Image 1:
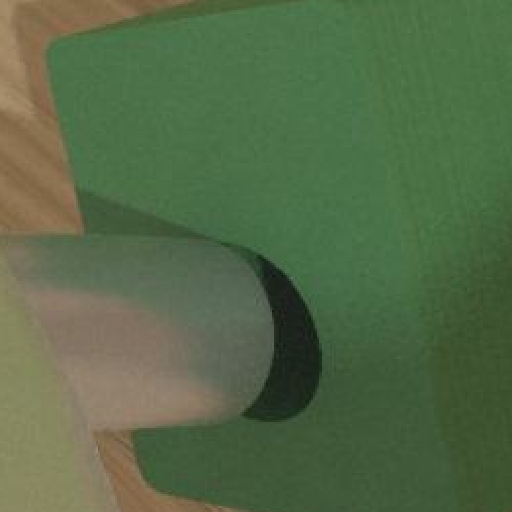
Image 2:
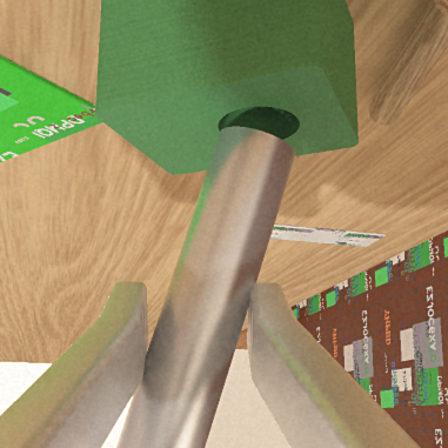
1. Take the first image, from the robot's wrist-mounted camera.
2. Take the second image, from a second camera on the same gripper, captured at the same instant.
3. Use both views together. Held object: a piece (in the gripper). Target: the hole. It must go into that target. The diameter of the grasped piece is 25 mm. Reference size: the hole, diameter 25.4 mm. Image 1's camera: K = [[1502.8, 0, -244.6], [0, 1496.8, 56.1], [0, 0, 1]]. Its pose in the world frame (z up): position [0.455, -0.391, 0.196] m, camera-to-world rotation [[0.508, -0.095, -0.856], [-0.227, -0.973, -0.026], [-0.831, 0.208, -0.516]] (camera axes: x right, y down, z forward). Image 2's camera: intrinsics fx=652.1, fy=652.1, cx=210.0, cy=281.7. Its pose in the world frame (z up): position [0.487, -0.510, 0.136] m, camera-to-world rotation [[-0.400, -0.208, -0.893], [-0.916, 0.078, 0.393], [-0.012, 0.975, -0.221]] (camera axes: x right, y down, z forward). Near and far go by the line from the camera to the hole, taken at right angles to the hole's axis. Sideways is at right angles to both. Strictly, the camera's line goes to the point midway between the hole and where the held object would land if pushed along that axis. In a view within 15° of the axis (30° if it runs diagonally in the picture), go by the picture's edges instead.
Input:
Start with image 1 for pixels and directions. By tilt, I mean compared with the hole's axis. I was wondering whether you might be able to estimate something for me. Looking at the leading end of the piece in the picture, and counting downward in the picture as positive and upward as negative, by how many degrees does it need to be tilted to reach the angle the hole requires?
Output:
-15.1°
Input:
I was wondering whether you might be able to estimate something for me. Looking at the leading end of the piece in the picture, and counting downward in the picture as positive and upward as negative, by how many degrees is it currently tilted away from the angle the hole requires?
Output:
+15.1°
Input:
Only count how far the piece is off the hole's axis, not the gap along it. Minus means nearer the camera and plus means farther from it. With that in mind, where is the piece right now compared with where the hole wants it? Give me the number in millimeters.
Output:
+2 mm
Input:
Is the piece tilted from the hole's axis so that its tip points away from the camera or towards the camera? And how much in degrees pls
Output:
away, 9.0°
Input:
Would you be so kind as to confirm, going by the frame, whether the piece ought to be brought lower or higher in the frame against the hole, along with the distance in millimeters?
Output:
Lower, 3 mm
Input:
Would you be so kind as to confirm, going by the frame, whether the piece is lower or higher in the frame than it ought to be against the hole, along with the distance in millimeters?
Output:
Higher, 3 mm
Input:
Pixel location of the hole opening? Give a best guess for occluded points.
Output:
[241, 332]
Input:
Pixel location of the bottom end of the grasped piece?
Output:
[197, 330]
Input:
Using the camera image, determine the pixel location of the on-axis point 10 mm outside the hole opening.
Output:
[191, 354]
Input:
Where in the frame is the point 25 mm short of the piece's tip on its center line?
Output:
[64, 331]
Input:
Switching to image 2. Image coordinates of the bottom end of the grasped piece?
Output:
[257, 145]
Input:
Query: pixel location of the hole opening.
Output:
[258, 126]
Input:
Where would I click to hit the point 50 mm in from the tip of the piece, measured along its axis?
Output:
[209, 295]
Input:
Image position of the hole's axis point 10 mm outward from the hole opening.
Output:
[258, 156]
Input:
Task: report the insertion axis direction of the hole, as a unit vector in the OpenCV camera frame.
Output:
[0.01, -0.98, 0.22]
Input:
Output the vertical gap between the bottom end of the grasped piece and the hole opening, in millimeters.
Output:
5 mm
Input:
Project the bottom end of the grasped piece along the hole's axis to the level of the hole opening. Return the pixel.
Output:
[257, 131]
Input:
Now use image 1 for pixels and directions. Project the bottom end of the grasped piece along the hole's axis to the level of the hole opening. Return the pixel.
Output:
[222, 319]
